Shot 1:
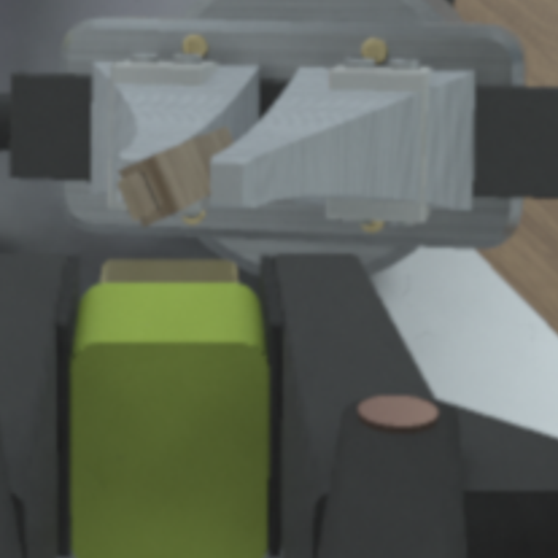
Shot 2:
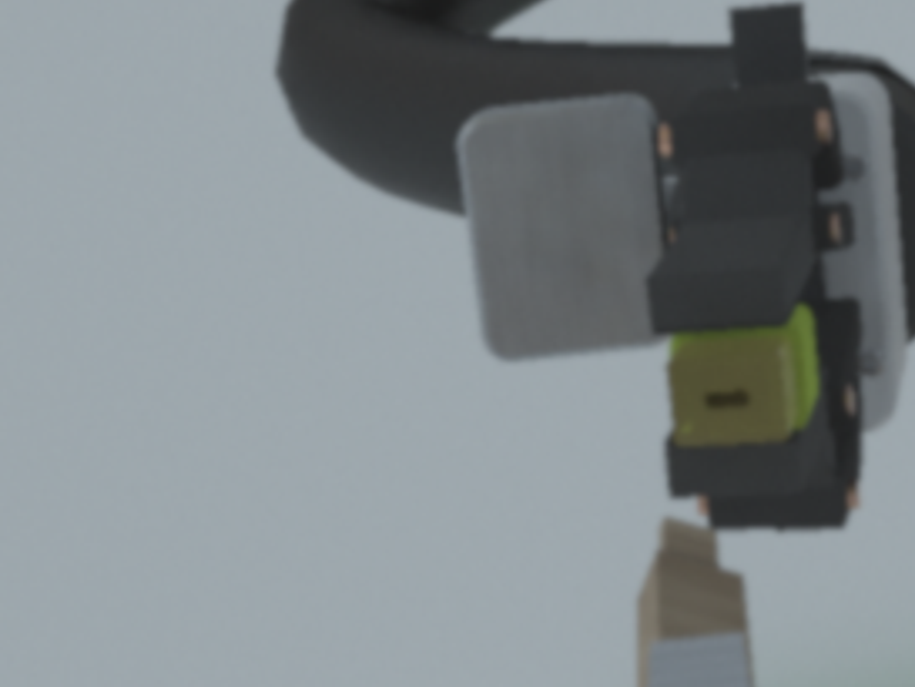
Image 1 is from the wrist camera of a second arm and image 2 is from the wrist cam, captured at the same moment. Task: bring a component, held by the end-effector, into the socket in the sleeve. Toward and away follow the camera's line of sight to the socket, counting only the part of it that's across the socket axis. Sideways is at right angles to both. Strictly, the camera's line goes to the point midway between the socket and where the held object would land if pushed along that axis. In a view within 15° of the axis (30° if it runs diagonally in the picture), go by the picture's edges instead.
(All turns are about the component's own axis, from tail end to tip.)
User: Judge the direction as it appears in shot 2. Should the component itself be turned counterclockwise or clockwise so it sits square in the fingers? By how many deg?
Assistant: 26° counterclockwise
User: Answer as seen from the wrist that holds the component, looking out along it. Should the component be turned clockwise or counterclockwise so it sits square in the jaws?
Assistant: Counterclockwise
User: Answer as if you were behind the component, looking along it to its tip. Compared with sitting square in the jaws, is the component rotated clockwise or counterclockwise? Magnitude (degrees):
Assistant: 26° clockwise
